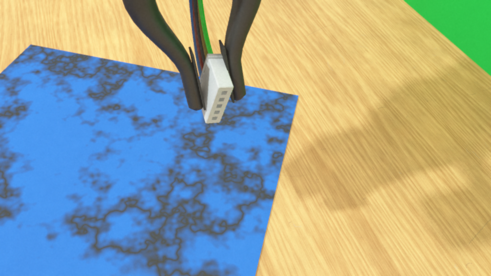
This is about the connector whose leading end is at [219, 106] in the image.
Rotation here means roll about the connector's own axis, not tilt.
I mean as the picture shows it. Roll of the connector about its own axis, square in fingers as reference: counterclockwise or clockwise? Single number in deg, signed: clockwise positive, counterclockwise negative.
18
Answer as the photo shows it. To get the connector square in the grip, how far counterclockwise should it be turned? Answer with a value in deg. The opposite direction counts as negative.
18
